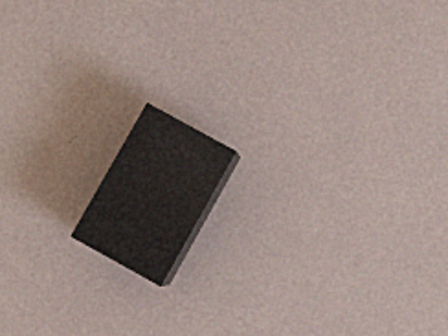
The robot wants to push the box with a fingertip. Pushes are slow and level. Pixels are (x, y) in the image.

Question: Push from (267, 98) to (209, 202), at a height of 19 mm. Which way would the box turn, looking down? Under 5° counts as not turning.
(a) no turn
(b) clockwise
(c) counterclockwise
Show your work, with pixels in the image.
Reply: In the image, it goes mostly down.
The center of mass is at (158, 195).
The push's line passes right of the center of mass.
Pushing down, right of the center of mass, turns it clockwise.
Answer: b
